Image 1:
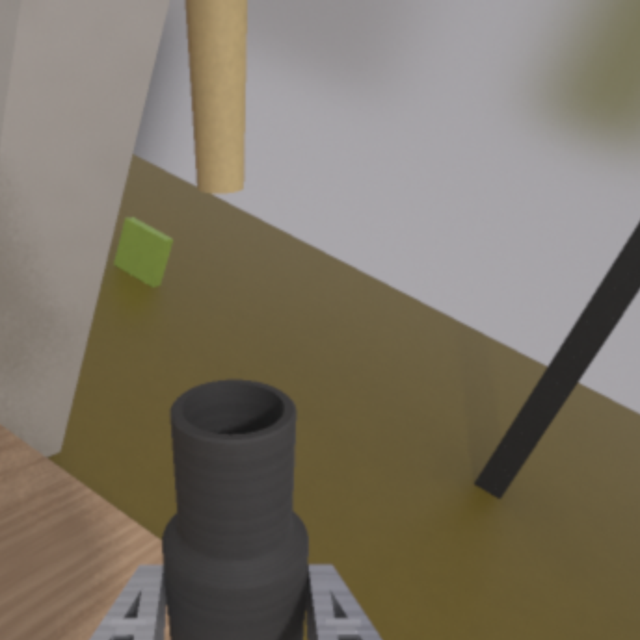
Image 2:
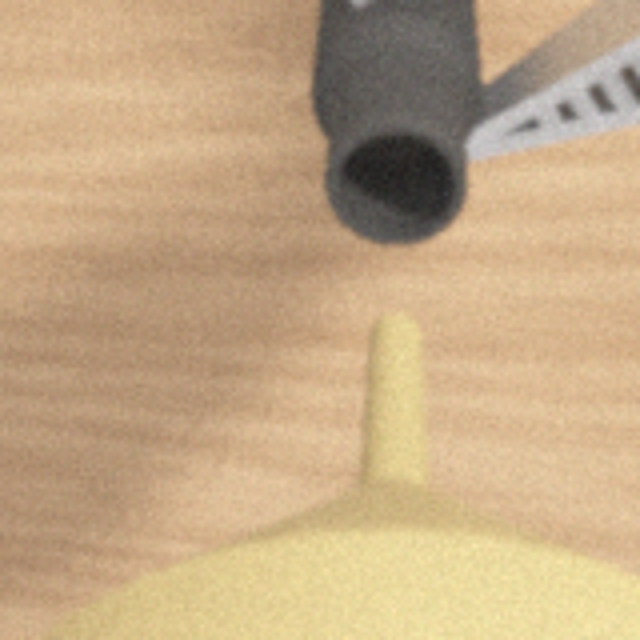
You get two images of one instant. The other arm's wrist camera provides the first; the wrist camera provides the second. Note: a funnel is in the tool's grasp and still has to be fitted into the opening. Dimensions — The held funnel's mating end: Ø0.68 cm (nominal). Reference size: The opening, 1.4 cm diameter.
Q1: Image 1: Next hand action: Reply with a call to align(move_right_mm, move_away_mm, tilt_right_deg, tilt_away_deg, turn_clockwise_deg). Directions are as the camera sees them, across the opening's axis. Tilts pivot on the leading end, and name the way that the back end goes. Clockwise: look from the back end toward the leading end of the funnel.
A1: align(1.0, -0.8, 0, 0, 0)
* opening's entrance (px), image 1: (233, 407)
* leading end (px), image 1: (220, 188)
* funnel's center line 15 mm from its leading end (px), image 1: (217, 37)
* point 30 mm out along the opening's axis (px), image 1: (229, 177)
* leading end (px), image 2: (395, 334)
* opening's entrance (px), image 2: (396, 186)
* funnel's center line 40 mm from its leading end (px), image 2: (393, 606)
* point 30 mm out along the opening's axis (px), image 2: (395, 331)
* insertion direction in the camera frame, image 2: [-0.02, -0.63, 0.77]
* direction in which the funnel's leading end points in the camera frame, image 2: [-0.02, -0.63, 0.77]
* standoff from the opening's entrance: 28.7 mm
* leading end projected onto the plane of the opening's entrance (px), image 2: (396, 196)
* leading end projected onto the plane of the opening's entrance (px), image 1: (225, 404)

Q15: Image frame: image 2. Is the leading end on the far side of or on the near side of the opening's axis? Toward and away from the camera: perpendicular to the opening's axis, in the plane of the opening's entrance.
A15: far side

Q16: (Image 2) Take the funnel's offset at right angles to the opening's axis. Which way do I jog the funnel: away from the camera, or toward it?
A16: toward
